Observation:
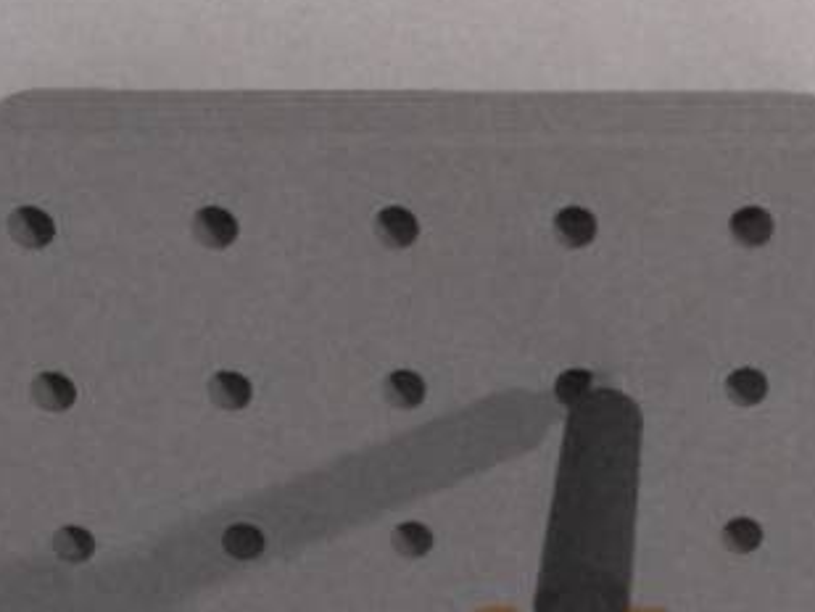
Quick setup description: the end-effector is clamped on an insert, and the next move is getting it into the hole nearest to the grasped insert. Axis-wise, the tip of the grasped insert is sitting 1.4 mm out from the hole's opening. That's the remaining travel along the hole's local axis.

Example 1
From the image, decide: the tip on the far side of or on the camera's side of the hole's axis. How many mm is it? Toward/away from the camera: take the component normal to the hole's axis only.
Camera's side, 0.9 mm
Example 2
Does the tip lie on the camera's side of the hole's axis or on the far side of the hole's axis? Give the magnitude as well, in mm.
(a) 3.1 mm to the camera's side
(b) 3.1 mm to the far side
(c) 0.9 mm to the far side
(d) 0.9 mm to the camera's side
d
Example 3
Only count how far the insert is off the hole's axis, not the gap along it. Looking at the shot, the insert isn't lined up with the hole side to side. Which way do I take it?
Left
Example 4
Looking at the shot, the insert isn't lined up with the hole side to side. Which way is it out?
Right
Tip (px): (608, 387)
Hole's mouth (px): (576, 388)
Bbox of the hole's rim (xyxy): [554, 368, 598, 408]
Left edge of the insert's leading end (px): (589, 386)
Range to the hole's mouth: 14.5 cm
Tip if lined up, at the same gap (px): (575, 394)
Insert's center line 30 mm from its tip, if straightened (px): (605, 569)
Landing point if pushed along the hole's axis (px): (609, 380)
